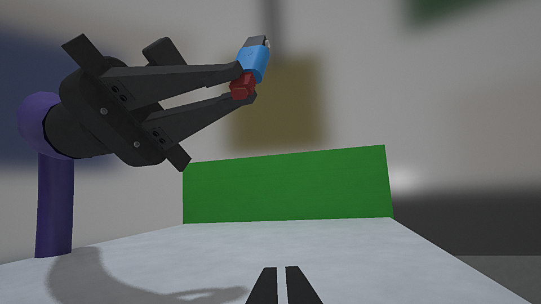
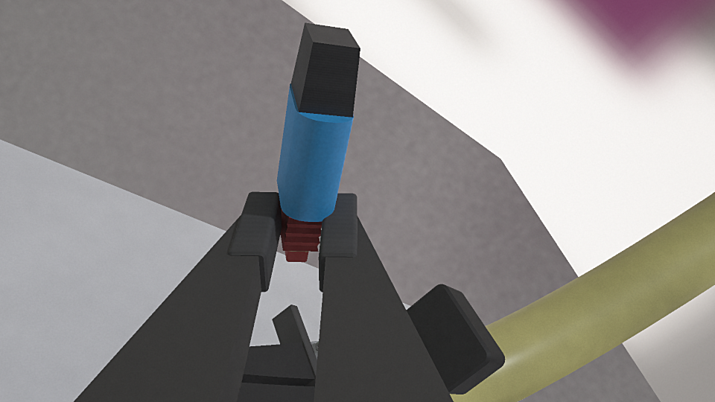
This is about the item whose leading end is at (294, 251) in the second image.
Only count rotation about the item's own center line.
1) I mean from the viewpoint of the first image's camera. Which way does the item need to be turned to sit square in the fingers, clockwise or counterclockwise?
counterclockwise

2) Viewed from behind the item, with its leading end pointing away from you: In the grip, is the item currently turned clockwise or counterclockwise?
counterclockwise

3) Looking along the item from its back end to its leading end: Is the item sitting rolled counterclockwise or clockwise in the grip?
counterclockwise
